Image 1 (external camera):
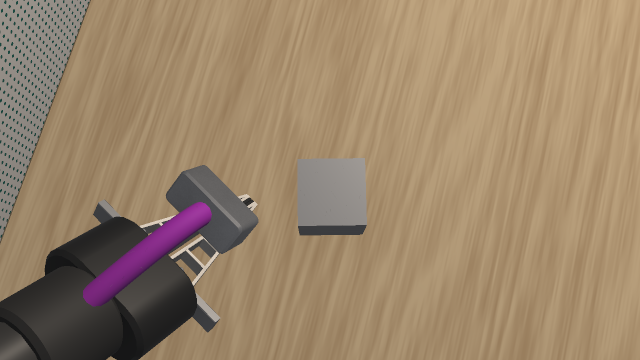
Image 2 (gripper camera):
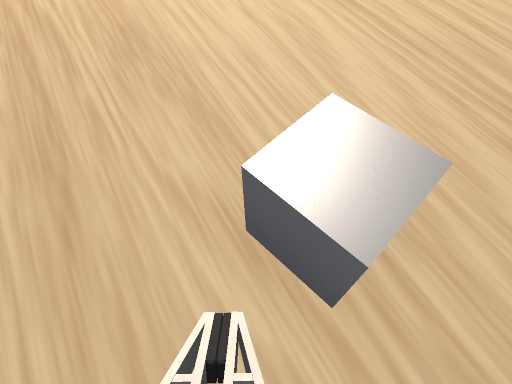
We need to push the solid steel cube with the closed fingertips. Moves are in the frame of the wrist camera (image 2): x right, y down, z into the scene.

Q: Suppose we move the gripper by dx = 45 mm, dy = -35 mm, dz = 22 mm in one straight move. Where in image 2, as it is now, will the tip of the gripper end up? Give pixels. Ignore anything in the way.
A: [350, 202]

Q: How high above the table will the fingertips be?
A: 33 mm

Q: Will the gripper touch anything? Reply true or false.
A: true

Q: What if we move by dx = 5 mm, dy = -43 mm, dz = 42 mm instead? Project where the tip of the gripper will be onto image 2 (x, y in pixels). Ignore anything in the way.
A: [245, 181]

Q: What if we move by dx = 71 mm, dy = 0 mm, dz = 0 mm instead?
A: [461, 321]
